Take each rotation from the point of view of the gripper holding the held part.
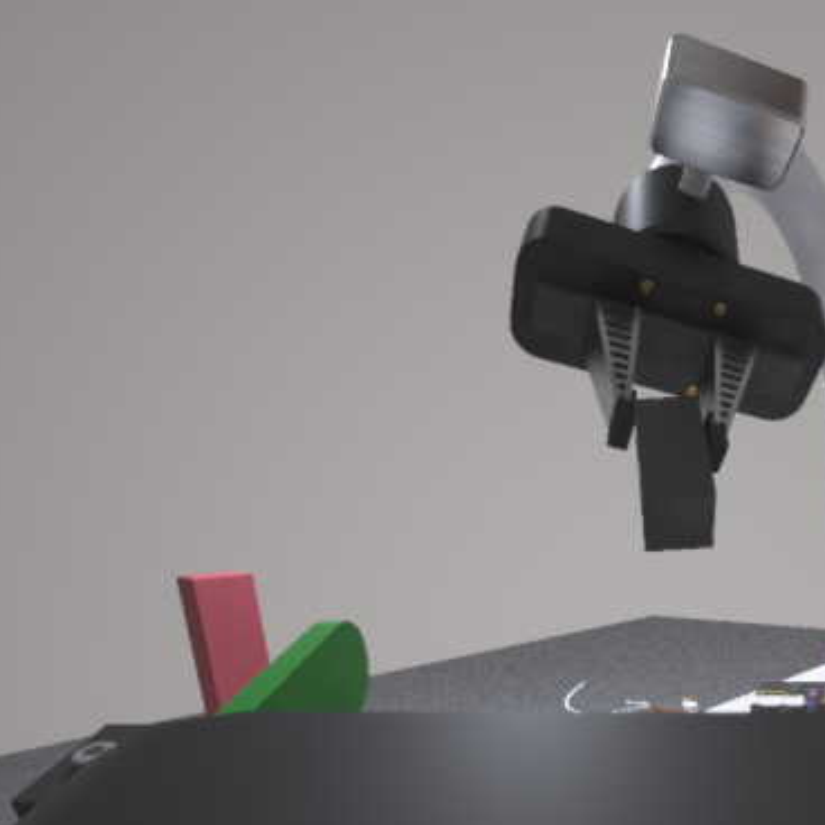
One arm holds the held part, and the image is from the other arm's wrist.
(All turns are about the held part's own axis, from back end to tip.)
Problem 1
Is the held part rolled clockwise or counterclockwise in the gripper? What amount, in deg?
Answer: 17° clockwise
